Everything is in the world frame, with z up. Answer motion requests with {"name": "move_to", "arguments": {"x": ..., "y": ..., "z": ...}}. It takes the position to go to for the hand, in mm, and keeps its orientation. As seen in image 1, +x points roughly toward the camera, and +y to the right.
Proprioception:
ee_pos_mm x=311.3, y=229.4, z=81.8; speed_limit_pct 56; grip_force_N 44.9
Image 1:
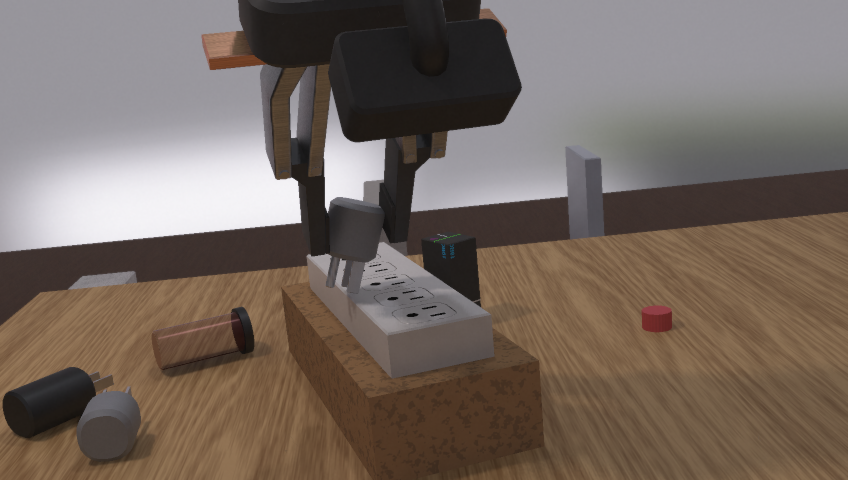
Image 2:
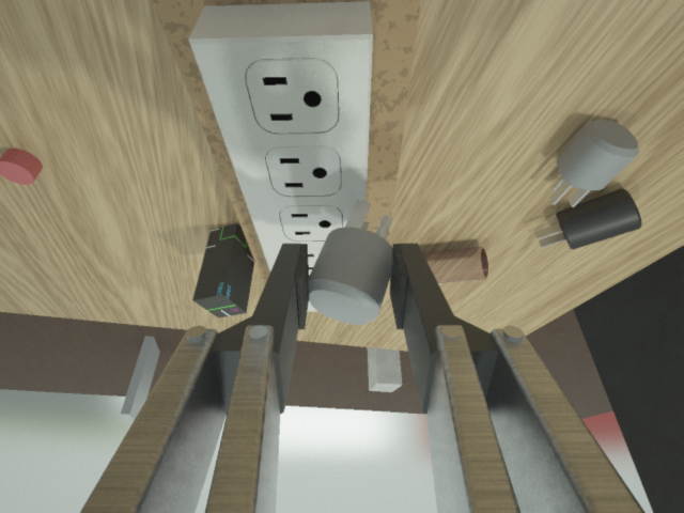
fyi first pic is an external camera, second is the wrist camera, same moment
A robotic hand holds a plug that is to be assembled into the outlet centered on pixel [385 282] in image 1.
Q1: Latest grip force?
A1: 44.9 N
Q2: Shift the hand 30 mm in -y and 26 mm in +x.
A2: {"name": "move_to", "arguments": {"x": 337.3, "y": 199.4, "z": 81.8}}
